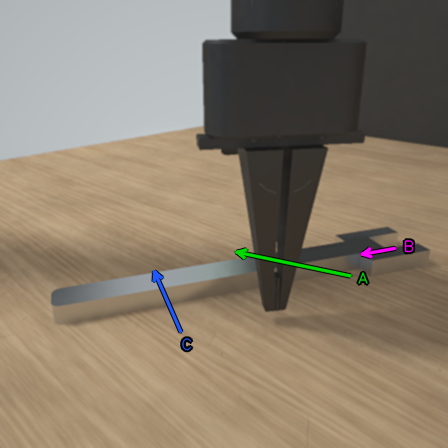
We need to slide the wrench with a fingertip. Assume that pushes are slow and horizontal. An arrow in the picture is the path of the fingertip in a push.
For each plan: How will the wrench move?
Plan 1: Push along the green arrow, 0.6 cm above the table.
It slides, and turns counterclockwise by about 15° (seen from above).
